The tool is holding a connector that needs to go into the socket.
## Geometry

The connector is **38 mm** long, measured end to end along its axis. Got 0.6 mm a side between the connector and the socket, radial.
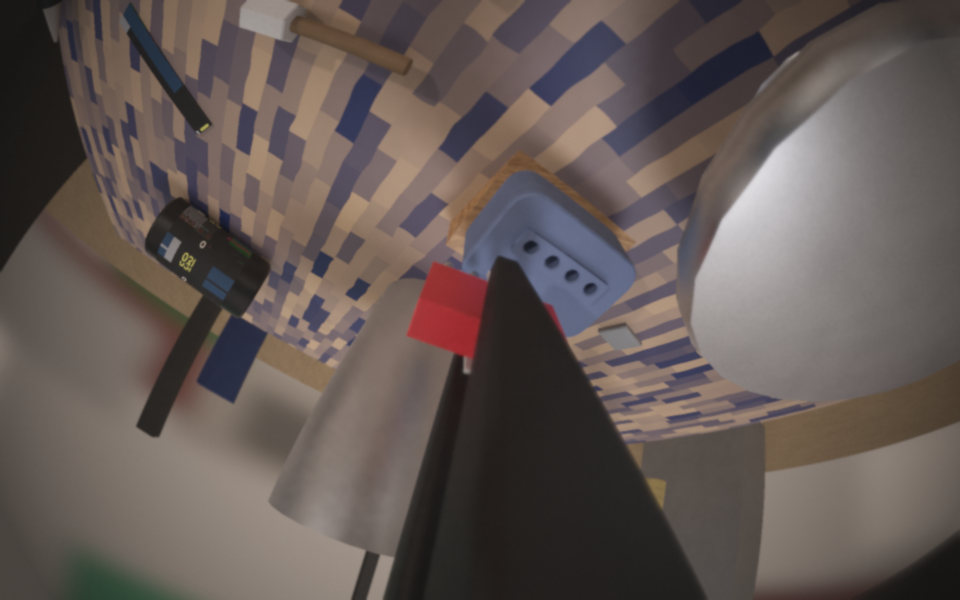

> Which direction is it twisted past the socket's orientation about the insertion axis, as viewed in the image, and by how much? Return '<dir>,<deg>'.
counterclockwise,14
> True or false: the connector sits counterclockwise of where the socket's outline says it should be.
True.
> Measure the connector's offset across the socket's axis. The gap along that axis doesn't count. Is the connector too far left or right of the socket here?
left
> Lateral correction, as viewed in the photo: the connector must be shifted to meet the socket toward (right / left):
Right
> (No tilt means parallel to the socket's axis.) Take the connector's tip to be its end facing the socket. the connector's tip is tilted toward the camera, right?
no
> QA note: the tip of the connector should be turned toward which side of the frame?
Right
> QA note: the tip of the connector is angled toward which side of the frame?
Left
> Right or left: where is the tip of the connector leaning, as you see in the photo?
left
